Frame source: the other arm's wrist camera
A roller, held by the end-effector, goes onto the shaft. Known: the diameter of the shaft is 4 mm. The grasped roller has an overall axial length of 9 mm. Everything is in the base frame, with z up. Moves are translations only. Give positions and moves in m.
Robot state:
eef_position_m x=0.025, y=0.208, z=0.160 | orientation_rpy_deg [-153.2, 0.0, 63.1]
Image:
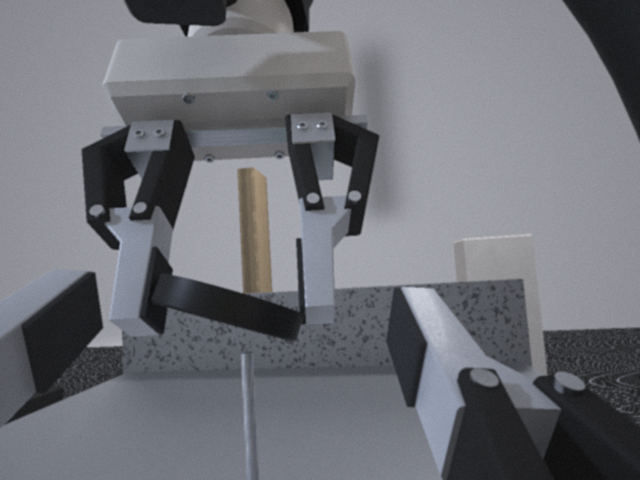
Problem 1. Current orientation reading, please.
[-153.2, 0.0, 63.1]
